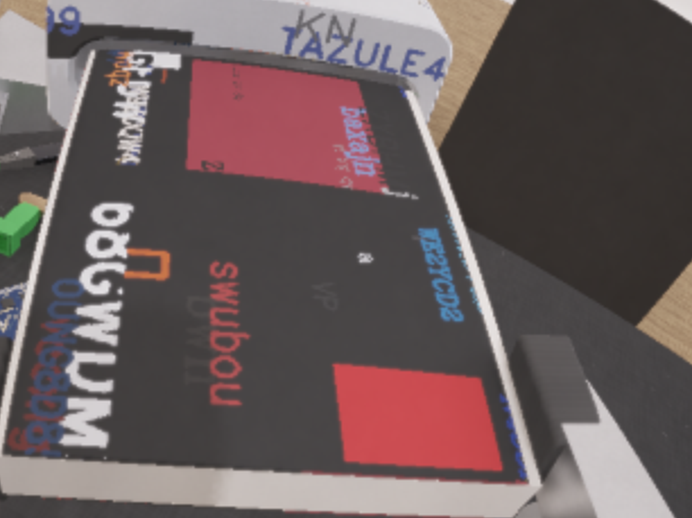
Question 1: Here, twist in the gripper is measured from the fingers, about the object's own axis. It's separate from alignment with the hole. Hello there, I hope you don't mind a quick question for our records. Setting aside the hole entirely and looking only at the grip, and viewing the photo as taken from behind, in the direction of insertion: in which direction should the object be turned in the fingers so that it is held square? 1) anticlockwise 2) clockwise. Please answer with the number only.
1

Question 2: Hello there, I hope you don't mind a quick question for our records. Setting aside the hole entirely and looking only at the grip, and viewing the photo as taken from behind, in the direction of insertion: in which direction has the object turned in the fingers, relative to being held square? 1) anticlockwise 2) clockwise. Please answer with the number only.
2

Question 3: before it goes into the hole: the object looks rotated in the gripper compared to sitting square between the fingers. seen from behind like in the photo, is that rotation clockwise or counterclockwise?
clockwise

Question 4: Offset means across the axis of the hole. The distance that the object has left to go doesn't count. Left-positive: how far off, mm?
-1 mm

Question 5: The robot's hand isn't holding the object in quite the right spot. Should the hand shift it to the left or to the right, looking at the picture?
It should shift it to the left.
